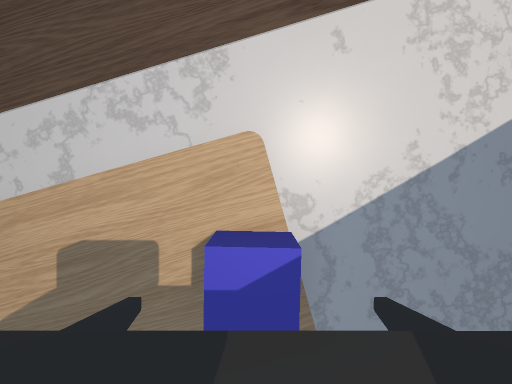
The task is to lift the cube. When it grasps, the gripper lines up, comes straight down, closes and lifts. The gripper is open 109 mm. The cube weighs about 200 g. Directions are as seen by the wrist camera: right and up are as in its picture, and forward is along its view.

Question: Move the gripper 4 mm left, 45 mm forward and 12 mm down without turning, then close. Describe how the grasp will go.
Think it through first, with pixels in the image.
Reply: Open fingertips: (160, 297) and (339, 297)
Their height above the table: 68 mm
Way in: clear.
Between the pads: nothing. They close 8 mm short of it.
Answer: The fingers miss it, and close on air.
